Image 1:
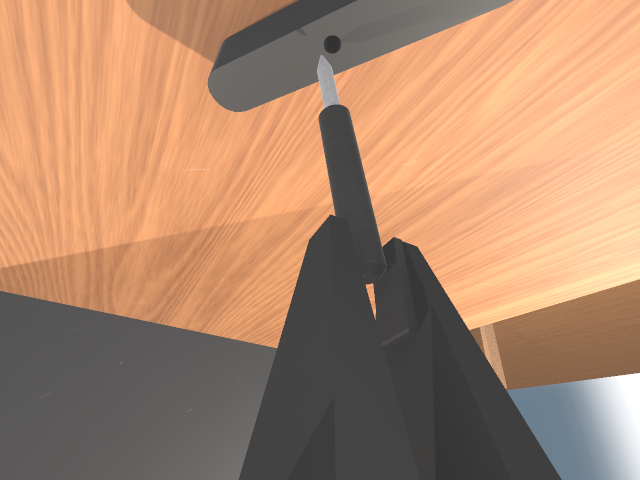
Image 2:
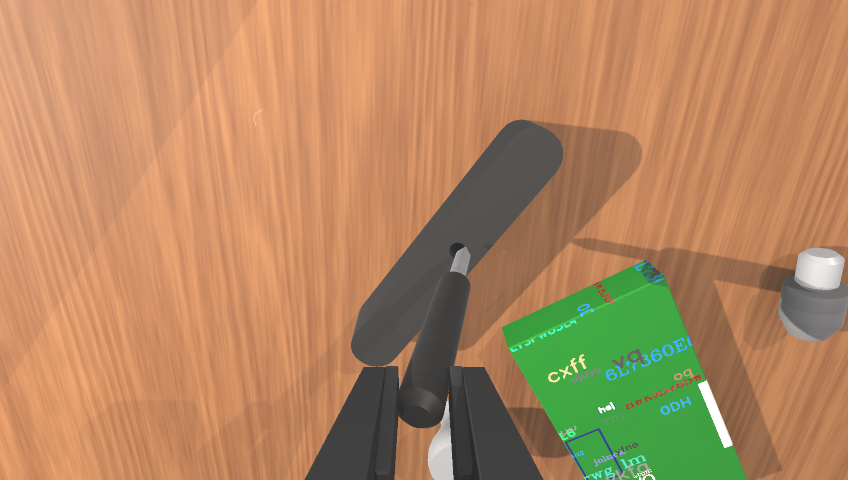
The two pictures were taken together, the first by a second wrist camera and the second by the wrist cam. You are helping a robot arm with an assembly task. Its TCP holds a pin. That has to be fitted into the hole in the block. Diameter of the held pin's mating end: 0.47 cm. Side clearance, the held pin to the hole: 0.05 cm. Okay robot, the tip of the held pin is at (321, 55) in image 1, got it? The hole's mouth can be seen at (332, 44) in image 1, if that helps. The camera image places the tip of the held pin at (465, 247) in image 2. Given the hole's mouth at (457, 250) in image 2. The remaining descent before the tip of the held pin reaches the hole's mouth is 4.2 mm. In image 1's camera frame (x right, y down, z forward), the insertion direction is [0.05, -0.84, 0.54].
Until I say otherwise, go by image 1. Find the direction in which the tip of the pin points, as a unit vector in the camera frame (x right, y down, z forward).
[-0.13, -0.87, 0.47]

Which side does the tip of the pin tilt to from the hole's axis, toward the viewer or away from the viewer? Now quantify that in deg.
toward, 4 deg

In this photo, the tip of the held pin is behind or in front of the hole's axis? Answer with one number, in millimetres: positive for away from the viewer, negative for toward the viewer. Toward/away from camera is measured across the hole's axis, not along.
1.6

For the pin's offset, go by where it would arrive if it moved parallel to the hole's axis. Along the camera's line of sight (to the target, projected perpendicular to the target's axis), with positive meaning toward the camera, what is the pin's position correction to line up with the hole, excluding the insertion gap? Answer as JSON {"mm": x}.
{"mm": 1.6}

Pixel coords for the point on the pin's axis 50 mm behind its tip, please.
(347, 181)

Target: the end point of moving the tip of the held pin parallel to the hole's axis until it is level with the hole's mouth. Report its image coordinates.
(322, 48)

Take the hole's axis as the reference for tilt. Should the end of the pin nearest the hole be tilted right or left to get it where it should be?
right

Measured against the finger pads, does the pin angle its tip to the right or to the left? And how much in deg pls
left, 11 deg

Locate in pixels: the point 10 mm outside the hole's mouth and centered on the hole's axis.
(331, 62)

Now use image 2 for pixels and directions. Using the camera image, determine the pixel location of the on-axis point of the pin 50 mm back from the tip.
(441, 331)

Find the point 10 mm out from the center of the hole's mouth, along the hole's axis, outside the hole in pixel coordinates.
(459, 262)

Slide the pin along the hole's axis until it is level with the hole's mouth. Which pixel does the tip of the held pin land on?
(464, 243)
